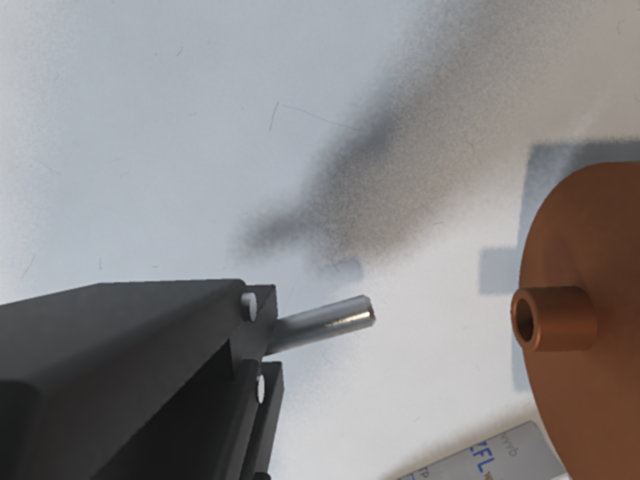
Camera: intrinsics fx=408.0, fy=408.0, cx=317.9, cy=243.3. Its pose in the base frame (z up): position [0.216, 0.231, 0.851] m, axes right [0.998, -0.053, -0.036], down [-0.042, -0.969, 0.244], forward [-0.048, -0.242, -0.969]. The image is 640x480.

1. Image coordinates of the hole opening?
[522, 319]
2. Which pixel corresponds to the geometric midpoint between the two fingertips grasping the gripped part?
[238, 340]
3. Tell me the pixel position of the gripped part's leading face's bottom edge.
[376, 320]
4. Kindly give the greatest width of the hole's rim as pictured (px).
43
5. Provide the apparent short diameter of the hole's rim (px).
18
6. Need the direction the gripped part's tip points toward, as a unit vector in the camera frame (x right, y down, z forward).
[0.95, -0.29, -0.10]
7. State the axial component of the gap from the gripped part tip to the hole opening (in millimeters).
36
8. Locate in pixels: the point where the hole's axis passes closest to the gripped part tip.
[374, 324]
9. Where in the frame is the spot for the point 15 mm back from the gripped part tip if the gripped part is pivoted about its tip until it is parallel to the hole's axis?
[314, 310]
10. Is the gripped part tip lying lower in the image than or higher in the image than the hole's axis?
Higher
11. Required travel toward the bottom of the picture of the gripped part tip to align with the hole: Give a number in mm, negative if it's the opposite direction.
4
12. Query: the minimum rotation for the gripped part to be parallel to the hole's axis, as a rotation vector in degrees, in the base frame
[0, 0, -15]
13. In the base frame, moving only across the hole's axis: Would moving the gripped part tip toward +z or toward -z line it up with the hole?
+z
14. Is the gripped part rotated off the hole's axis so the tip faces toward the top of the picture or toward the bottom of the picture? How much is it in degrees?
13.6° up
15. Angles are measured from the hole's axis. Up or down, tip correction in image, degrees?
Down 13.6°
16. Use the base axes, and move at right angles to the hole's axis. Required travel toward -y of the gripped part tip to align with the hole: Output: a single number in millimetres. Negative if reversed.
3
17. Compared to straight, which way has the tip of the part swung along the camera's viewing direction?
Toward the camera
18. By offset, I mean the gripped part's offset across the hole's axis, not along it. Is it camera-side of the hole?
No.
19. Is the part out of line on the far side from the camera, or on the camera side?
On the far side from the camera, 2 mm.
